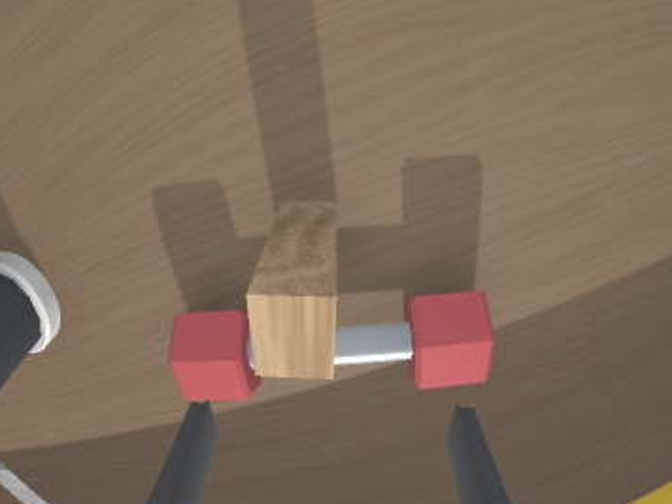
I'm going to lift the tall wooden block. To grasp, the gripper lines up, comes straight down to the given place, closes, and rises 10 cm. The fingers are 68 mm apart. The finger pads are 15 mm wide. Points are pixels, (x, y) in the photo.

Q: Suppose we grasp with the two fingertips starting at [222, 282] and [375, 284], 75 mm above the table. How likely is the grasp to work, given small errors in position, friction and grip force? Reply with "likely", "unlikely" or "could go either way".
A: likely
